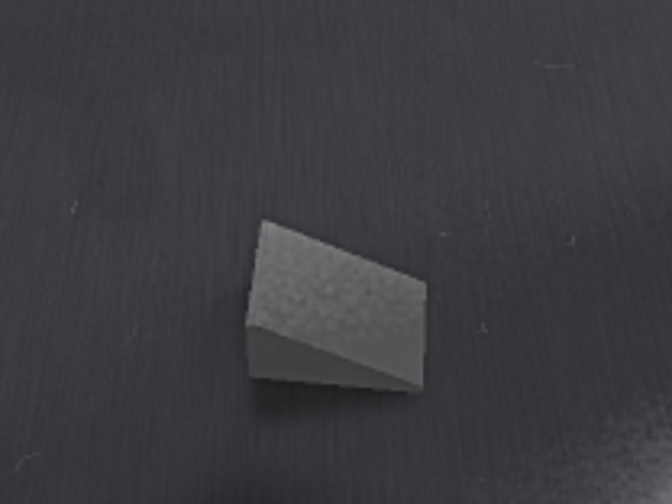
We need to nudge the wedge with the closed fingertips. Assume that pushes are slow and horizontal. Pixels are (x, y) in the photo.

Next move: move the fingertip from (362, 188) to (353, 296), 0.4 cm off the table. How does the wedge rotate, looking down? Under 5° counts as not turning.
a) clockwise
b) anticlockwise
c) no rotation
a
